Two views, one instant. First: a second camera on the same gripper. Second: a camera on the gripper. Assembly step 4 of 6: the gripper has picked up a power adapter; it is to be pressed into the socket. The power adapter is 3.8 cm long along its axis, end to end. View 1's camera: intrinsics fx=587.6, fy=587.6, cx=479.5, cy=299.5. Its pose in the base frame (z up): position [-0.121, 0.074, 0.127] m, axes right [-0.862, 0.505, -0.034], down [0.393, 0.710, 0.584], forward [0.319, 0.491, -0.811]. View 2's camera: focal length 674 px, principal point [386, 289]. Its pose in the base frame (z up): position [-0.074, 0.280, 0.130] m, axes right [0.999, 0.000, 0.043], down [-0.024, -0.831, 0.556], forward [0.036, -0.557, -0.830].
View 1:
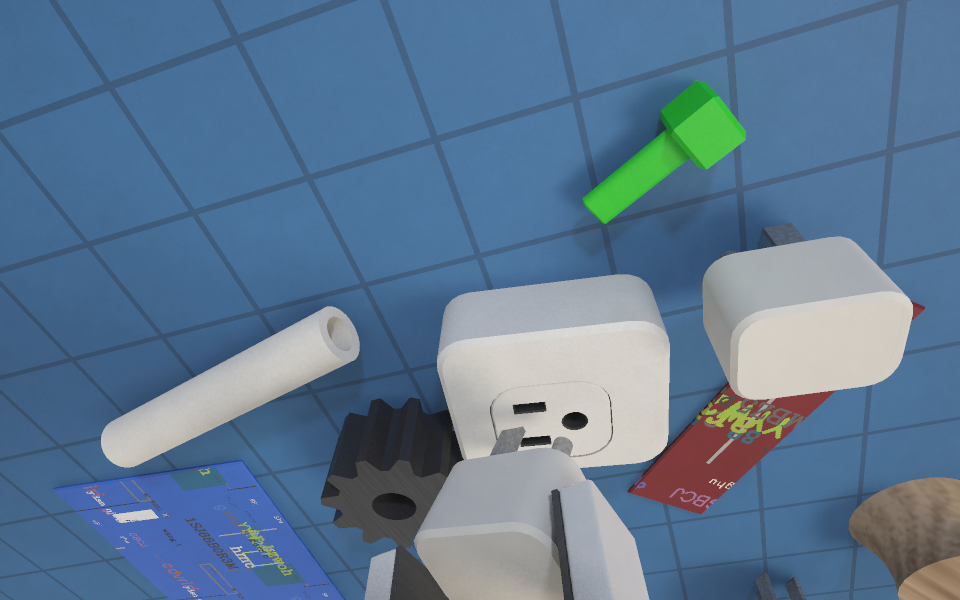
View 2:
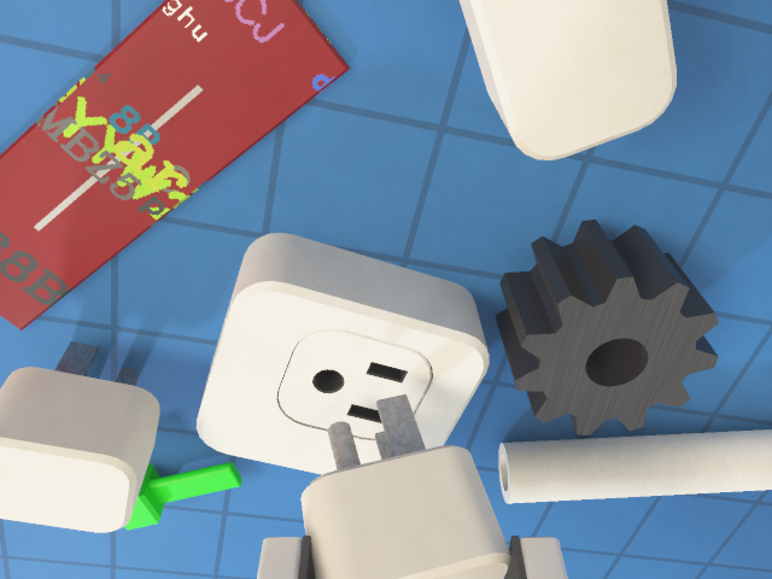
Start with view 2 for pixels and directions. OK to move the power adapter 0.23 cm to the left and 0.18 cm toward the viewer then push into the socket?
Not yet. Swing the power adapter's tail end 13 degrees to the left and 14 degrees toward the viewer, pivoting on its tip. Roll it 21 degrees clockwise, as seen from its tail end. Then make that move, and slide it straight in.
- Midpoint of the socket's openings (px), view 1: [552, 423]
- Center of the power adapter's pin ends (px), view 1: [542, 446]
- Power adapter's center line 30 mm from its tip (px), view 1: [505, 543]
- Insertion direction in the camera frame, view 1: [0.03, -0.58, 0.81]
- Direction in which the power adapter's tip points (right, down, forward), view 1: [0.35, -0.48, 0.81]
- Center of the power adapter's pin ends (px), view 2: [365, 420]
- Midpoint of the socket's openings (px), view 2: [354, 388]
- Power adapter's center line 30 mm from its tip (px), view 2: [407, 561]
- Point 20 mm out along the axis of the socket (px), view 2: [354, 458]
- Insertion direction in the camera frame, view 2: [-0.04, -0.56, 0.83]
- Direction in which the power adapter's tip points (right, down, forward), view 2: [-0.27, -0.71, 0.65]
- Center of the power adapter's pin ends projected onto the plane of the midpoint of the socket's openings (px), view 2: [365, 393]
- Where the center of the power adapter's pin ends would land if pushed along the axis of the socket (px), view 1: [541, 422]

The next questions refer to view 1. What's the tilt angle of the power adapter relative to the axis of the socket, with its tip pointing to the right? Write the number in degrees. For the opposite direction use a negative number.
18
